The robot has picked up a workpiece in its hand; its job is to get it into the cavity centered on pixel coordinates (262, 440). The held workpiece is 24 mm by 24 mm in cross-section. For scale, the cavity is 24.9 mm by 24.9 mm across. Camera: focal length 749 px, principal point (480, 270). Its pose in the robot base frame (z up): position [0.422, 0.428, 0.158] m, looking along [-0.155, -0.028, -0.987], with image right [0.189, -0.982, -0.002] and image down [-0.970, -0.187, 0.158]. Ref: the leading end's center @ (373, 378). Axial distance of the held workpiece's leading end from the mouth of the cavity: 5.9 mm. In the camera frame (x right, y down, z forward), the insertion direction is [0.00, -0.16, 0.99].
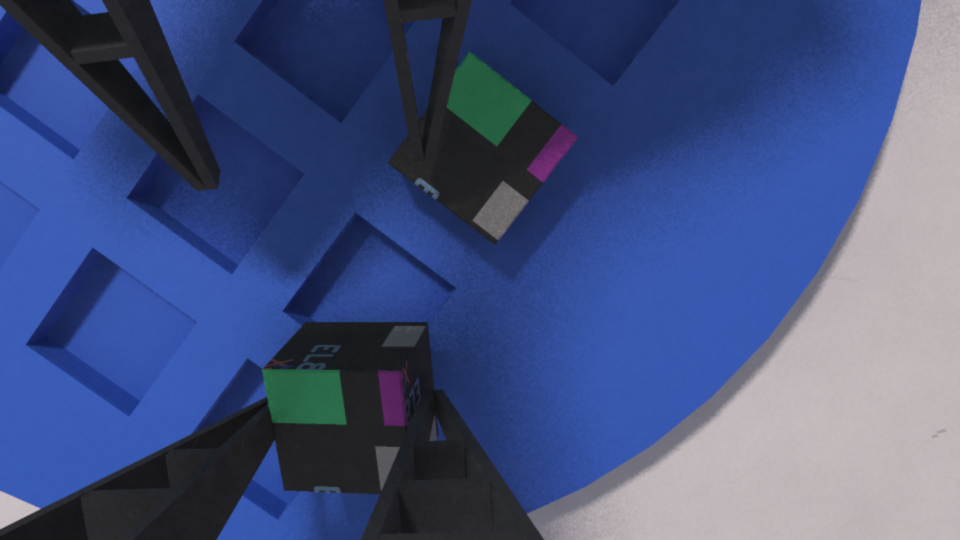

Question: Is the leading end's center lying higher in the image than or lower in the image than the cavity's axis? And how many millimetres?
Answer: higher, 15.1 mm
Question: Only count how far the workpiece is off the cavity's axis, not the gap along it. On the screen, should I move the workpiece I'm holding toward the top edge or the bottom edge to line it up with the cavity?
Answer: bottom
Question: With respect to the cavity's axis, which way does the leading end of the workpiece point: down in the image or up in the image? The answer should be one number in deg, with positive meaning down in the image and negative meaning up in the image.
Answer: -11
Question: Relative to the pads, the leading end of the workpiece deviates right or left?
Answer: right
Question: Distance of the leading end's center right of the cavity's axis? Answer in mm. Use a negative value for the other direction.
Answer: 23.9
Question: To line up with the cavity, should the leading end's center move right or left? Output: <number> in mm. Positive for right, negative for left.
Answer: -23.9
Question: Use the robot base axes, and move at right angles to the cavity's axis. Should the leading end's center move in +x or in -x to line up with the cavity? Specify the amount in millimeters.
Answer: -x, 19.4 mm
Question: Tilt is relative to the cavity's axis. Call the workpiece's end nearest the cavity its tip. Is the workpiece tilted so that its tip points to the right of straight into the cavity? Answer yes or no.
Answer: yes
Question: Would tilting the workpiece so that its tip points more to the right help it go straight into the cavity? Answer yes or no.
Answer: no
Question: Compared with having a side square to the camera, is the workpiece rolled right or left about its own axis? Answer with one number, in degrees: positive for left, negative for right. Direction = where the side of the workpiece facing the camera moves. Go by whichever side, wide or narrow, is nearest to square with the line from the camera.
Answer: 34
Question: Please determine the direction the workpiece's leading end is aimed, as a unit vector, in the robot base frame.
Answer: [0.21, -0.12, -0.97]
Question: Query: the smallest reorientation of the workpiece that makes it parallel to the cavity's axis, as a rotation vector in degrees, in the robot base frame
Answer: [7, 12, 0]
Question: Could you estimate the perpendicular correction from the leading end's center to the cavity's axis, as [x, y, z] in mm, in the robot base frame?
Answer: [-19.4, 20.6, 0.0]
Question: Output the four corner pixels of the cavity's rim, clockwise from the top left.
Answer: (247, 358), (347, 429), (277, 520), (178, 451)
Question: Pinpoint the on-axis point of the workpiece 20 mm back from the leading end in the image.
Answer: (339, 433)
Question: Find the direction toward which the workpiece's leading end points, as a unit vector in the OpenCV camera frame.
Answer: [0.16, -0.34, 0.93]
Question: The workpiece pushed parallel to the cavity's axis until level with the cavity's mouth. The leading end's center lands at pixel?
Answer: (377, 369)
